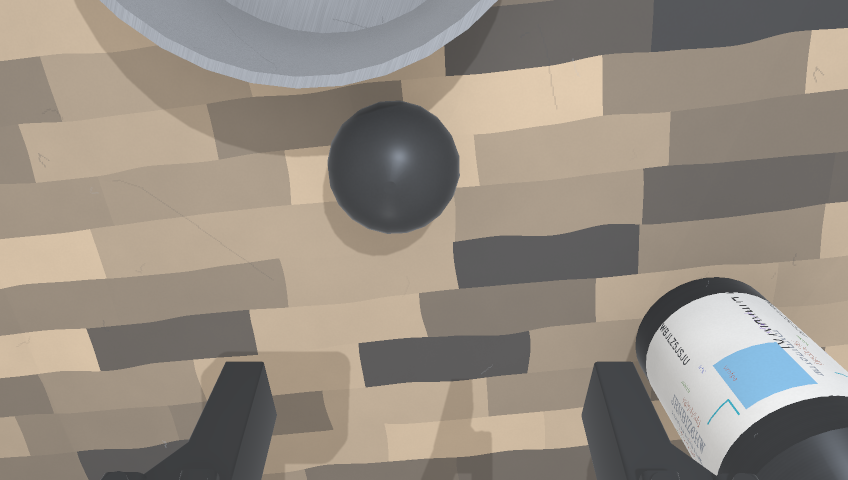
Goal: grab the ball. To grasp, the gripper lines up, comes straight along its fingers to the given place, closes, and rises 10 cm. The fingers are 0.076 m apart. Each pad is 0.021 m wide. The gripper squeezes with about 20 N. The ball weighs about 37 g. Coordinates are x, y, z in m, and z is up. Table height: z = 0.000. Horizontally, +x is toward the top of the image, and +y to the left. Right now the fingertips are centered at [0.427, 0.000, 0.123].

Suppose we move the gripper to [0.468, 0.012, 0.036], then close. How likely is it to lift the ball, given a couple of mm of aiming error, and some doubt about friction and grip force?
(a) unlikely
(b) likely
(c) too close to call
c

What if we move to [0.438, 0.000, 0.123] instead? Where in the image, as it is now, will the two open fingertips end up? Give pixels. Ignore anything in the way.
[266, 351] and [592, 351]

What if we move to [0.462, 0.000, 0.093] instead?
[286, 211] and [572, 211]

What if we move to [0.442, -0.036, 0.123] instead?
[419, 338] and [750, 338]

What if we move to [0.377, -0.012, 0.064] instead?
[356, 405] and [565, 405]

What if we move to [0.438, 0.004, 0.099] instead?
[274, 303] and [554, 303]

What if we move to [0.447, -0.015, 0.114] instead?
[333, 298] and [648, 298]
